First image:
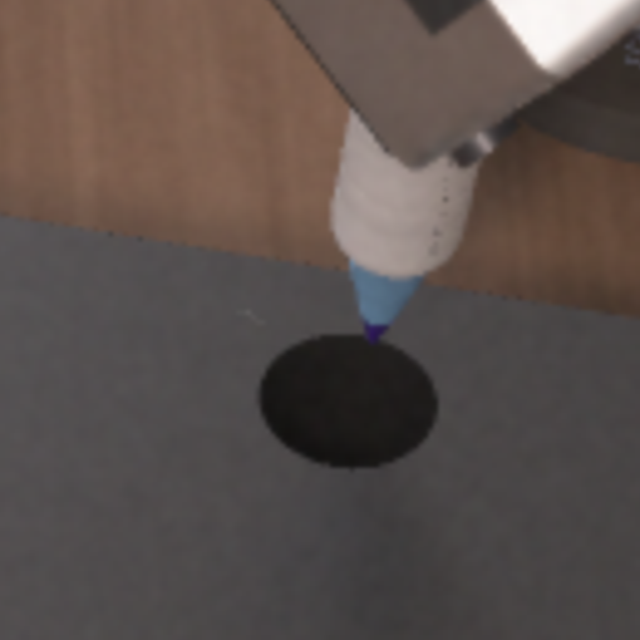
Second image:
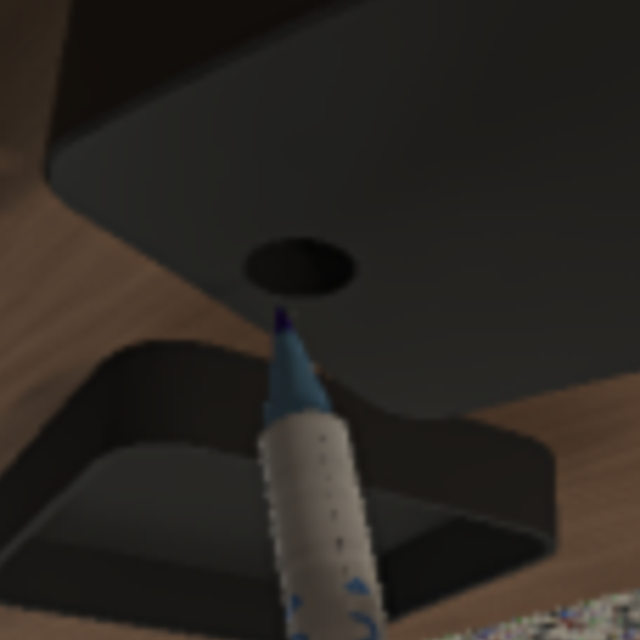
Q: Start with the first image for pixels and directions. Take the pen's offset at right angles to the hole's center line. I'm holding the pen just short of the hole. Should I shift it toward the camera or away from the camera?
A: I should shift it toward the camera.

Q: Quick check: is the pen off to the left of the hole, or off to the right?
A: It's off to the right.

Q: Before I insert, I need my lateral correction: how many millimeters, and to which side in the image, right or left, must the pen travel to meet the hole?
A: 1.1 mm, left

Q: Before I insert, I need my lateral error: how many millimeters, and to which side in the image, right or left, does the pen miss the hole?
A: 1.1 mm, right

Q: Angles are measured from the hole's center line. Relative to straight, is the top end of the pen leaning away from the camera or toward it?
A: It leans 14 degrees toward the camera.
